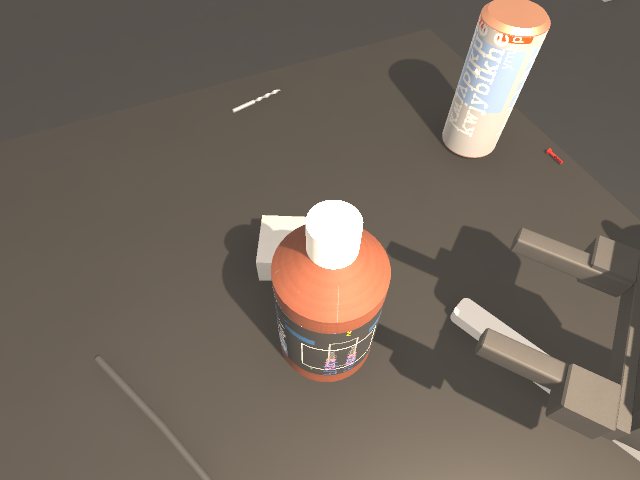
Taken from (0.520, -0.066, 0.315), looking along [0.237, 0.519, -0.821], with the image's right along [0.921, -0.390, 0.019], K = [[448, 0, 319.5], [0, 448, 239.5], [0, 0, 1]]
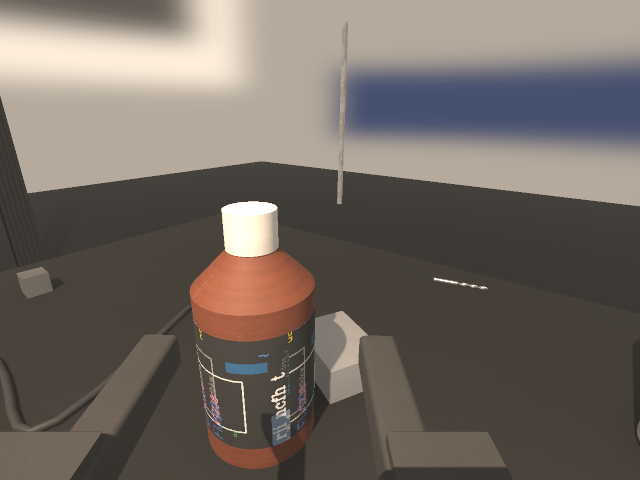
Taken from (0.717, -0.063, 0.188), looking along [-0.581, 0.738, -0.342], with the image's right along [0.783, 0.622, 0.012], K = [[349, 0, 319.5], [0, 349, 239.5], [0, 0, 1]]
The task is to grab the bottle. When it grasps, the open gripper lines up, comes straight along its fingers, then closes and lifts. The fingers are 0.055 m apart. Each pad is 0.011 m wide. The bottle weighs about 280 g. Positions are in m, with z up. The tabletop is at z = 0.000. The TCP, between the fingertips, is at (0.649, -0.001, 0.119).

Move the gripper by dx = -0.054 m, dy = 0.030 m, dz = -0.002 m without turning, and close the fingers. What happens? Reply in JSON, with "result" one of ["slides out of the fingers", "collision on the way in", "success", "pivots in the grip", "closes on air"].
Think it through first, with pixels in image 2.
Open fingertips: (176, 273) and (295, 274)
Their height above the table: 0.117 m
Way in: clear.
Between the pads: nothing. They close 0.004 m short of it.
Answer: {"result": "closes on air"}

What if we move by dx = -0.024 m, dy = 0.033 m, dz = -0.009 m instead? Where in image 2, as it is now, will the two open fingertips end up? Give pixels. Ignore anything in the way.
(222, 306) and (351, 307)

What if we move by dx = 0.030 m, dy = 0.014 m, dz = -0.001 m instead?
(282, 370) and (471, 370)
